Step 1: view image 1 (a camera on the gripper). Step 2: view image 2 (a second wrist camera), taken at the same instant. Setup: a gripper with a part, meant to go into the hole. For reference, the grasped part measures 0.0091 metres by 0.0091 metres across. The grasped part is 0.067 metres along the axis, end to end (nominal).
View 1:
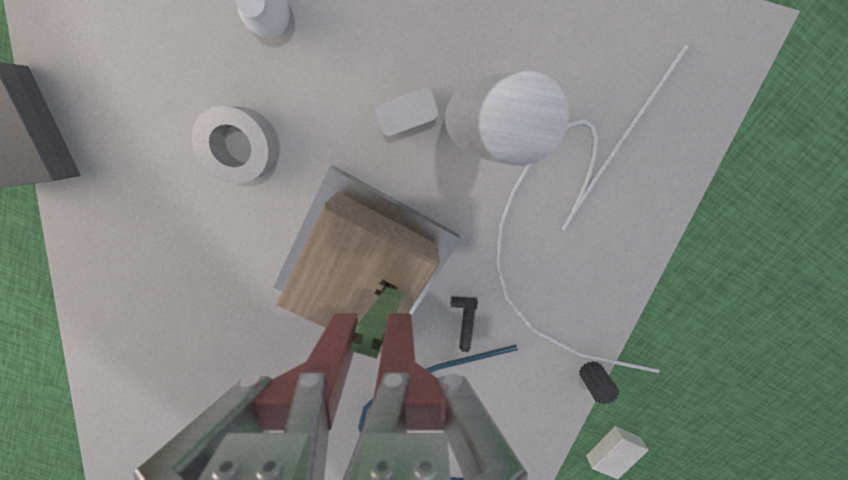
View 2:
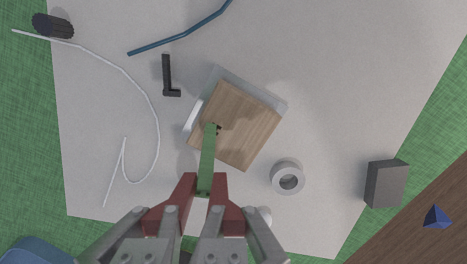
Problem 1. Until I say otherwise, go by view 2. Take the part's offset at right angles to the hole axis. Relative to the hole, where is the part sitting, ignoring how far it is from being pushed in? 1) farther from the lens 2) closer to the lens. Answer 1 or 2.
2
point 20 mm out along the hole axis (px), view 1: (381, 311)
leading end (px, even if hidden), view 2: (210, 126)
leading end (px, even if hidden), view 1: (392, 297)
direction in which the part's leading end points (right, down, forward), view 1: [0.03, -0.04, 1.00]
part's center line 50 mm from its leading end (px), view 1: (375, 326)
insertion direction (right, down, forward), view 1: [0.00, -0.34, 0.94]
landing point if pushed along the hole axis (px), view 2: (210, 126)
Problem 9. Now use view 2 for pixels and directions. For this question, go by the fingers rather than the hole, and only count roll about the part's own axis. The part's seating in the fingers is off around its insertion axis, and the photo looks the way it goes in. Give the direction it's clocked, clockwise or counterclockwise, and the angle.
clockwise, 16.4°
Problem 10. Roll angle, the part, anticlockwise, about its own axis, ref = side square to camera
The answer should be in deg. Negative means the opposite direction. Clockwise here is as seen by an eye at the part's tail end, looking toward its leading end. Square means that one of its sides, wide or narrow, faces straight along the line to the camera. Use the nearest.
-7.2
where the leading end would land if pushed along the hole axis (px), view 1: (393, 295)
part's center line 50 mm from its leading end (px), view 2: (205, 172)
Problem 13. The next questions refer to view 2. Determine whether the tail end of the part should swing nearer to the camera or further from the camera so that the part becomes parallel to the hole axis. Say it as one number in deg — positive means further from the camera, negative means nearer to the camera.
-16.7
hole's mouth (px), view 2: (214, 129)
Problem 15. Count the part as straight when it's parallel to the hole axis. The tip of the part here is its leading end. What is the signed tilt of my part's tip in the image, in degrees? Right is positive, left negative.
-7.4°
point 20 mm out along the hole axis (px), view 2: (212, 137)
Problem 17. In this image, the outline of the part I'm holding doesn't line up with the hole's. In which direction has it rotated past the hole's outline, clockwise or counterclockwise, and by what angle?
Counterclockwise, 13.5°.
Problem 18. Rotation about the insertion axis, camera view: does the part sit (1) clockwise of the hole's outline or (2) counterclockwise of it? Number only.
2
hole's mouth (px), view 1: (386, 290)
